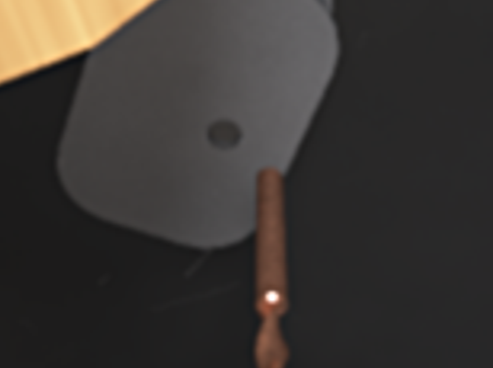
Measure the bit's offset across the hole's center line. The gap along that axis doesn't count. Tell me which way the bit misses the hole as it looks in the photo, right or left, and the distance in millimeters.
Right, 7.5 millimeters

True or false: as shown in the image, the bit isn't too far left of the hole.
True

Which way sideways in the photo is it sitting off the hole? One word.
right

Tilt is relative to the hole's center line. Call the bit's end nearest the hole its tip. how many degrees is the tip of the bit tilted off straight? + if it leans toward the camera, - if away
+5.3°

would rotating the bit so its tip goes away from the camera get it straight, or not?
yes

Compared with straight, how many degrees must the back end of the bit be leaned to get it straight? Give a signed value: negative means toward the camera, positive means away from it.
-5.3°

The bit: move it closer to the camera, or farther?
Closer

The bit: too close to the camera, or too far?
Too far

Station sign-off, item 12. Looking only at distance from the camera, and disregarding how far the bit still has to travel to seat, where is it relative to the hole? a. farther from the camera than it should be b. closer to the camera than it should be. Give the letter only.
a
